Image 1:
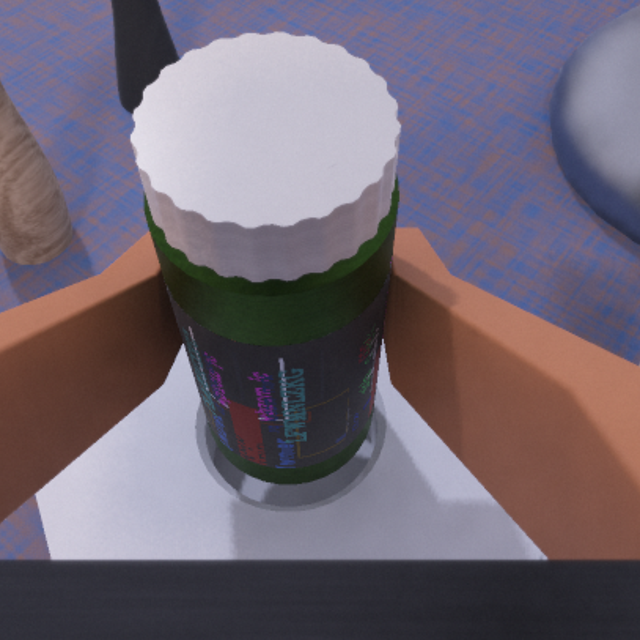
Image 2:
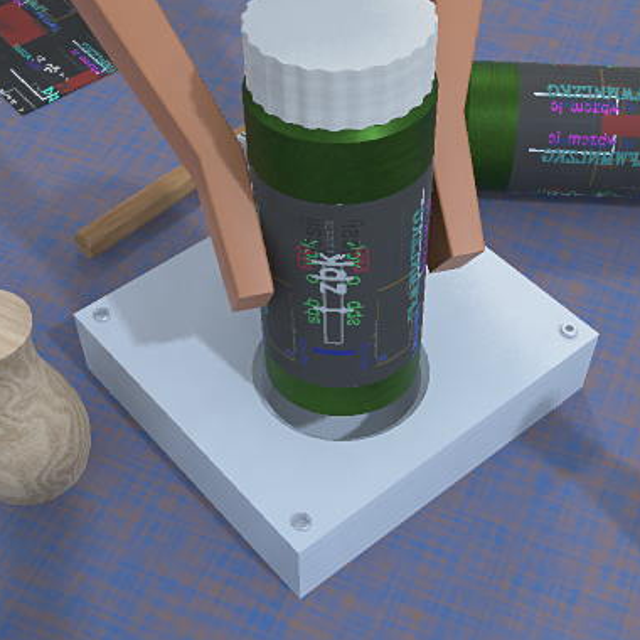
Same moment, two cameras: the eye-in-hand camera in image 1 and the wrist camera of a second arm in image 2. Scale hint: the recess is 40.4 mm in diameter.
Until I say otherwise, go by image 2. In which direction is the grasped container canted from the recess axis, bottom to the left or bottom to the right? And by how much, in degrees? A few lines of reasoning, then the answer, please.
Bottom at (342, 363)
50 mm back along its center line: (340, 200)
If it were straight, that would be at (346, 213)
The difference has a component of 6.4 px to the left
At about 4.75 px/mm, that's 6.4 / 4.75 = 1.3 mm
Its back end leans asin(1.3 / 50) = 1° that way, so its bottom points to the right
Answer: Right, 1°
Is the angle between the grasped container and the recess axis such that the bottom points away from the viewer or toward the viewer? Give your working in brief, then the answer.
Bottom at (342, 363)
50 mm back along its center line: (340, 200)
If it were straight, that would be at (346, 213)
The difference has a component of 12.9 px away from the viewer
At about 3.3 px/mm, that's 12.9 / 3.3 = 3.9 mm
Its back end leans asin(3.9 / 50) = 4° that way, so its bottom points toward the viewer
Answer: Toward
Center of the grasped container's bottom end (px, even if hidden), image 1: (290, 407)
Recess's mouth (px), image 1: (291, 419)
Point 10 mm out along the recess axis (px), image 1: (289, 397)
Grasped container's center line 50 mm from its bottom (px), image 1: (280, 289)
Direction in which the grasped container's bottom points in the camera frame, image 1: [-0.01, 0.56, 0.83]
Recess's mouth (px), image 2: (340, 368)
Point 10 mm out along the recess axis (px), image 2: (341, 342)
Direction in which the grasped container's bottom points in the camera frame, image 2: [0.03, 0.64, 0.76]
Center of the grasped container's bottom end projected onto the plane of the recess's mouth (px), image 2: (342, 372)
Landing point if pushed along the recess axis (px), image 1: (291, 414)
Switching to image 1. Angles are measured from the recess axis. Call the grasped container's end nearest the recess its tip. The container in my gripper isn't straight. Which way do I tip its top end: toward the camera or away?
Away from the camera.
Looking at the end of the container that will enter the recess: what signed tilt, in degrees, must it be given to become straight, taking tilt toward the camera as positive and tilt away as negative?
5°
